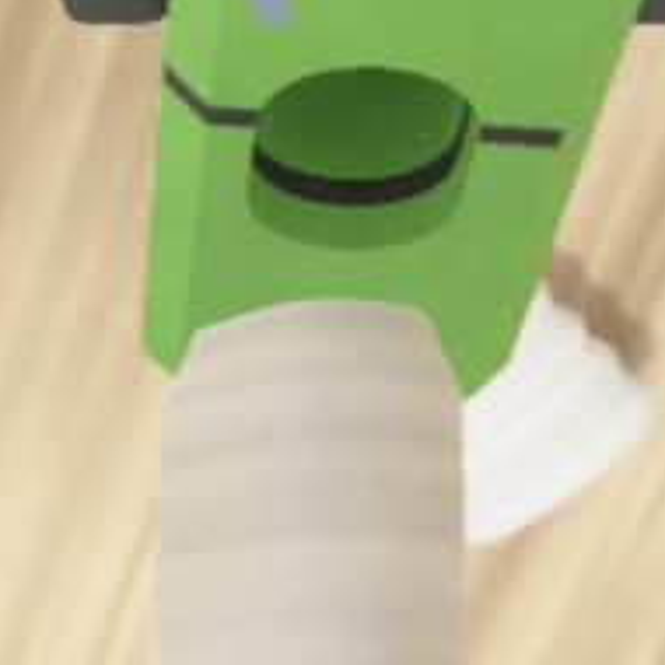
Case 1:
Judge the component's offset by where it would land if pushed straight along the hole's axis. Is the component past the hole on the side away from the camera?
Yes

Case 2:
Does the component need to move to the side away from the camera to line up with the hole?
No

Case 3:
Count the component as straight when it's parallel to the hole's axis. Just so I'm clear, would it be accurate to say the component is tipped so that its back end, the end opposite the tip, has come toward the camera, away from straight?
No

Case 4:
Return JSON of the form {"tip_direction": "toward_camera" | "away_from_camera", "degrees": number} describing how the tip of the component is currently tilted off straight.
{"tip_direction": "toward_camera", "degrees": 15}

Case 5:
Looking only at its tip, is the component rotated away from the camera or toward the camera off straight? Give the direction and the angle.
Toward the camera, 15°

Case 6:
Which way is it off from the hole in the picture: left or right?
Left

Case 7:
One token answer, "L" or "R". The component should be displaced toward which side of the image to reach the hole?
R

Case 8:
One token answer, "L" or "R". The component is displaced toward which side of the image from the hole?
L
